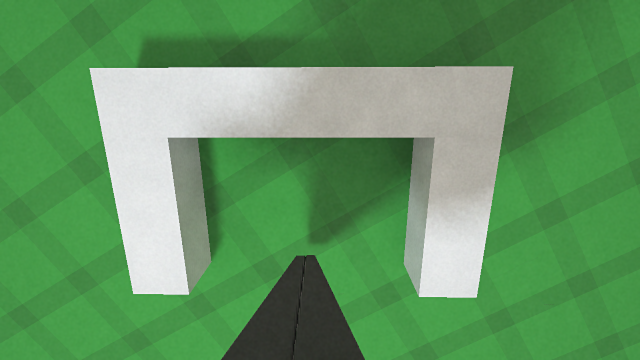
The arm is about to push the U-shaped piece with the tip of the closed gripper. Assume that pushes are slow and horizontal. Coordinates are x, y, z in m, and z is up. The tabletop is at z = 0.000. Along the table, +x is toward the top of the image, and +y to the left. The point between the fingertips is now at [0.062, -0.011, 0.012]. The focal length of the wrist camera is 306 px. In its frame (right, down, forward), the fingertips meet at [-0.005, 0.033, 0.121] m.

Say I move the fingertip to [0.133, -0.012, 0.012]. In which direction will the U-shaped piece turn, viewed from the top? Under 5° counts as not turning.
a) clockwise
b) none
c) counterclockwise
b

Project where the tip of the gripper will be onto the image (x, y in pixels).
[306, 76]

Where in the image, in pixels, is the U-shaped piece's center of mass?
[303, 156]
